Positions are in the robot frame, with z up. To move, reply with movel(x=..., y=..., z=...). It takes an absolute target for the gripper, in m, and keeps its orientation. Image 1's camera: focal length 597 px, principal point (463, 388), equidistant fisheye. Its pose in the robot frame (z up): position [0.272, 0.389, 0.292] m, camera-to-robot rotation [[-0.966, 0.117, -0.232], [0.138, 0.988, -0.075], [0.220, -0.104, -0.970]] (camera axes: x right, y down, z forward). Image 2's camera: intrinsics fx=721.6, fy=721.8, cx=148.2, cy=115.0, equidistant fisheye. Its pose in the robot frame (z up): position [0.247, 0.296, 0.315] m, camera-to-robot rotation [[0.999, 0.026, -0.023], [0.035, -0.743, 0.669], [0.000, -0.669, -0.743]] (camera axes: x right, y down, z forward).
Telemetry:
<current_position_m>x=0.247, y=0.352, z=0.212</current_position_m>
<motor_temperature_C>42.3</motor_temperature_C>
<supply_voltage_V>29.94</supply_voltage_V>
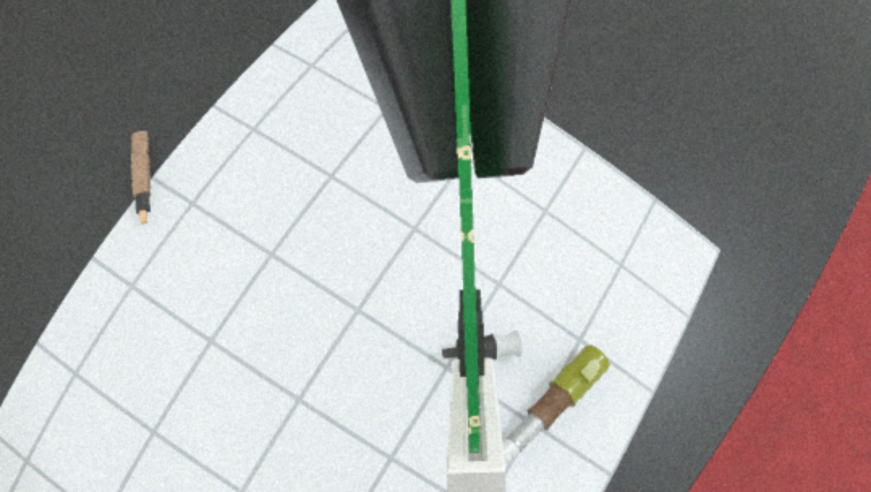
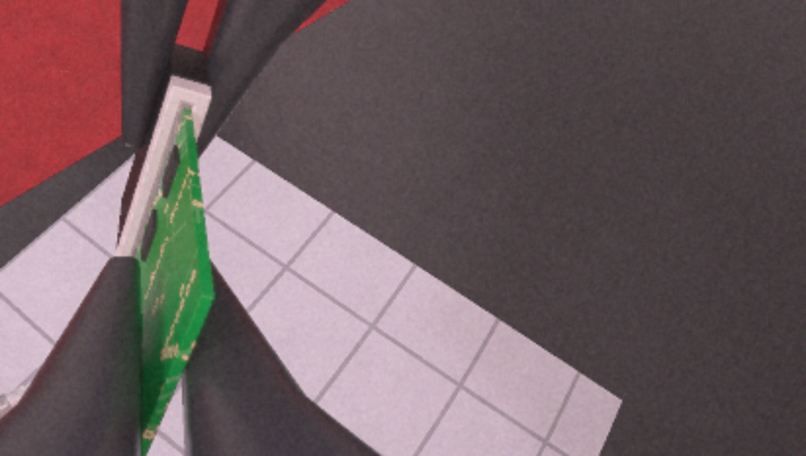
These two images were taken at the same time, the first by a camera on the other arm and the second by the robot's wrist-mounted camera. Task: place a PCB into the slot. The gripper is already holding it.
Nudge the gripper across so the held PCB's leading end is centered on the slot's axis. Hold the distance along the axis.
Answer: movel(x=0.247, y=0.352, z=0.212)
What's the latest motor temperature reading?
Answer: 42.3 C
